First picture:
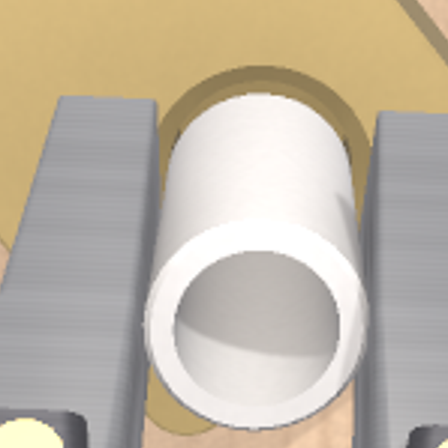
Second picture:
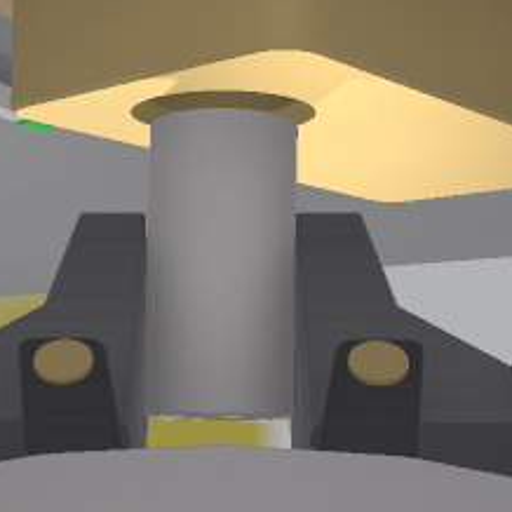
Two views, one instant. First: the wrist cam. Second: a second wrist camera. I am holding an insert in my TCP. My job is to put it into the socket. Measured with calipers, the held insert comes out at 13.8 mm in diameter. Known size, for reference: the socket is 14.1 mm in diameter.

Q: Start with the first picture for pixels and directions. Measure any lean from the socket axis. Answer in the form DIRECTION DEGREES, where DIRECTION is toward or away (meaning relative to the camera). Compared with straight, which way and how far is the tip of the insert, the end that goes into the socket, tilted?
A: toward 2
